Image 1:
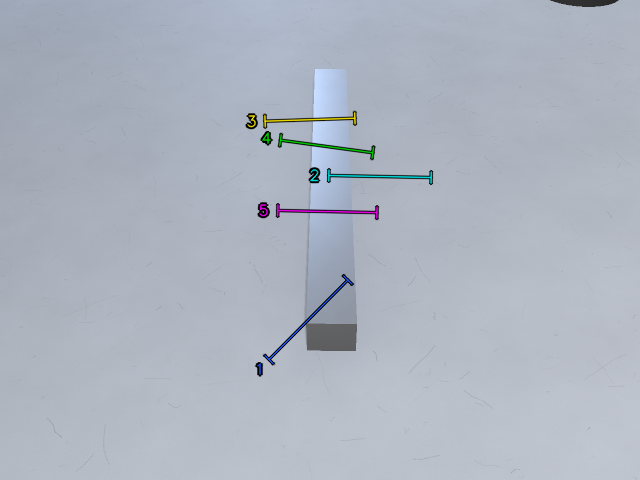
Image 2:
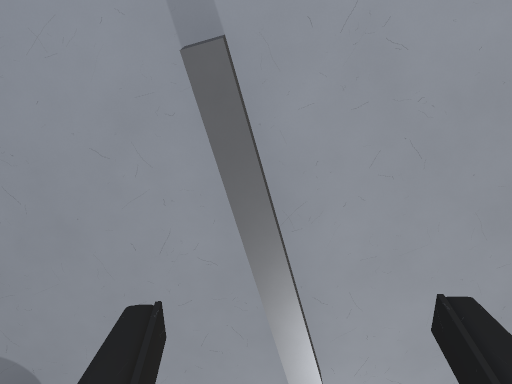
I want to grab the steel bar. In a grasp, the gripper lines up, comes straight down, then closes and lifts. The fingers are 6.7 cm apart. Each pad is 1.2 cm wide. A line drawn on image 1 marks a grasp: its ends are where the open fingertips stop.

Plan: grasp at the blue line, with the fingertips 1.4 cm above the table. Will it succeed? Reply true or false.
false
